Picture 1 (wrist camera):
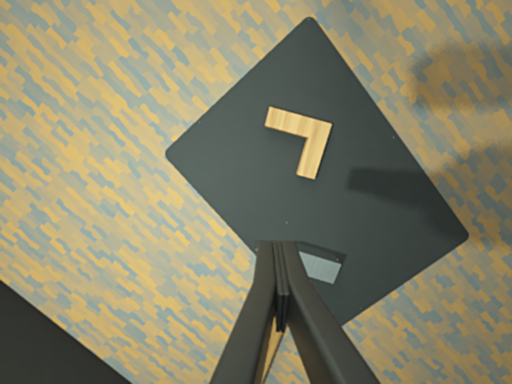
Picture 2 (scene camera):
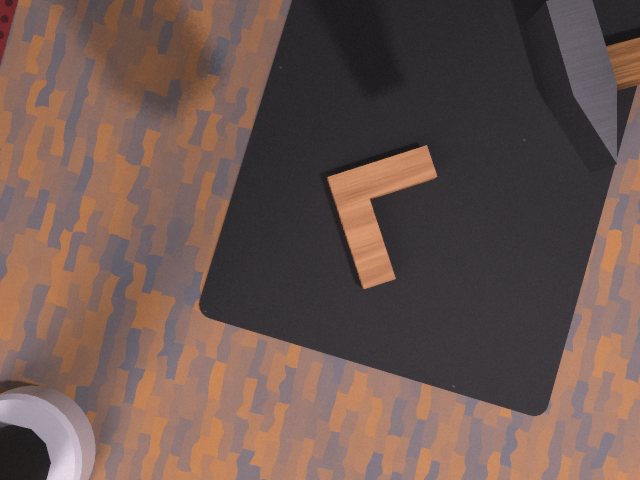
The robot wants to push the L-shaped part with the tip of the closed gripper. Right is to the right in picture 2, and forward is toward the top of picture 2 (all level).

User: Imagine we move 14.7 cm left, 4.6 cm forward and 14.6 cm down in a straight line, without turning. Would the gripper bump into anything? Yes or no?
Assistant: No
